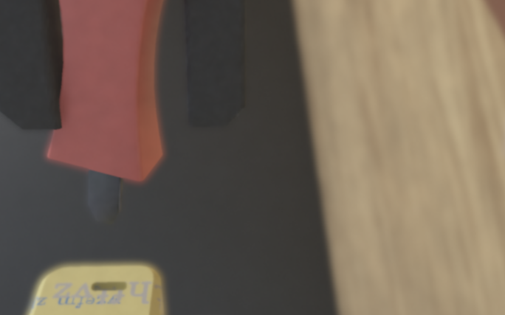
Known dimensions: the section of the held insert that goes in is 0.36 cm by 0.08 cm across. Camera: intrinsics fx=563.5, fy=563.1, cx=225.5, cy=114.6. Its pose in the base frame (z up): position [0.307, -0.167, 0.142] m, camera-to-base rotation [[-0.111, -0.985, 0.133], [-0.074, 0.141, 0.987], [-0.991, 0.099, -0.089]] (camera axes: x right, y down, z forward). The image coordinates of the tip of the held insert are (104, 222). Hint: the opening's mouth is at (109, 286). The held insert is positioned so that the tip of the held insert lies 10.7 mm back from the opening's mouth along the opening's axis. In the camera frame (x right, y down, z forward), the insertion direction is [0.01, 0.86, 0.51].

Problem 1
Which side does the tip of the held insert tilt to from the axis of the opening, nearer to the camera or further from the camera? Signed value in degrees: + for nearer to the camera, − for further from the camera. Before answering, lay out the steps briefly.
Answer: If it were straight, the held insert would be seen about 50° from end-on
It's seen about 52° from end-on
Its back end leans 52 - 50 = 2° further from the camera, so its tip points nearer to the camera
Answer: 2
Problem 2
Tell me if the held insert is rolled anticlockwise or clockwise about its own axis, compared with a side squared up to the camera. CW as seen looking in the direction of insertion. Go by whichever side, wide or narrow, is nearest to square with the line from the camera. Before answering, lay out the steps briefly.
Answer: Across its tip, its midline runs from (96, 220) to (111, 224)
Square to the camera, that would run from (95, 222) to (112, 222)
So it's rolled about 24° clockwise
Answer: clockwise
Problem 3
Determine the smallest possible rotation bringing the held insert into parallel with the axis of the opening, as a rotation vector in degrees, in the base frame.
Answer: [-5, -6, -4]
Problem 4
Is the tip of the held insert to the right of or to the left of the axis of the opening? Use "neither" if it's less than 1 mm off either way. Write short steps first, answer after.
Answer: Tip at (104, 222), opening at (109, 286)
Gap along the axis ≈ 10.7 mm
Pushed straight in, it lands at (115, 293)
Its miss has a component of 4.9 px to the right
Scale that way ≈ 8.95 px/mm
Offset = 4.9 / 8.95 = 0.5 mm
Answer: neither
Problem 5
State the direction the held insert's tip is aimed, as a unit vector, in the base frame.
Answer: [-0.80, 0.57, 0.17]
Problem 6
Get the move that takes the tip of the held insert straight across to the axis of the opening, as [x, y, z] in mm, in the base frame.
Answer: [0.7, 0.9, 0.7]
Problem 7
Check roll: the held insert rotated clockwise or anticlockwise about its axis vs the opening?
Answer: clockwise
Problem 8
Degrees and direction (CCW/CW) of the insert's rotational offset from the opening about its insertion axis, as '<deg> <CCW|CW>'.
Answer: 16 CW
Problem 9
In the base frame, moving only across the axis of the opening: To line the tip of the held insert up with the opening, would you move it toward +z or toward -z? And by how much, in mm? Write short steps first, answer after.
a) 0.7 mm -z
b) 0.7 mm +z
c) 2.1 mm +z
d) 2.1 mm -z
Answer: Move to the right ≈ -0.5 mm, along [0.08, 0.15, -0.99]
Move further from the camera ≈ 1.2 mm, along [0.62, 0.76, 0.16]
z: -0.5 × -0.99 + 1.2 × 0.16 = 0.7 mm
Answer: b
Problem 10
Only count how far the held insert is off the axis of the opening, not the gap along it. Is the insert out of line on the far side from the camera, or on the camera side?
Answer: On the camera side, 1.2 mm.
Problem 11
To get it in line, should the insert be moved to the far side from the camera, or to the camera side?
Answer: To the far side from the camera, 1.2 mm.
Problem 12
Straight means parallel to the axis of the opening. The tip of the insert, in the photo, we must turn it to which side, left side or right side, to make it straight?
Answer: right
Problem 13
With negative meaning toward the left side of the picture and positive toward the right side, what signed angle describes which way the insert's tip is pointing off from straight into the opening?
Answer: -9°
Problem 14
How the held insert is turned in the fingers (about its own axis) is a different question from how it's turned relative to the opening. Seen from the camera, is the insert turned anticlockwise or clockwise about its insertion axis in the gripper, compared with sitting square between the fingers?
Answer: Clockwise
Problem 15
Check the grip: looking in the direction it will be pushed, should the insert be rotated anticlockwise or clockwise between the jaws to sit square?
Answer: It should be rotated anticlockwise between the jaws.
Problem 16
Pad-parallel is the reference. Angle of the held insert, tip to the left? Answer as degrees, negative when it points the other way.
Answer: 8
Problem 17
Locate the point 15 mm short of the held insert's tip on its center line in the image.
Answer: (108, 92)
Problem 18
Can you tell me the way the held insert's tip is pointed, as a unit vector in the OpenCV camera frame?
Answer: [-0.12, 0.89, 0.44]
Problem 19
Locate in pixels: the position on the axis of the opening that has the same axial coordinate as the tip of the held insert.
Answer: (97, 215)
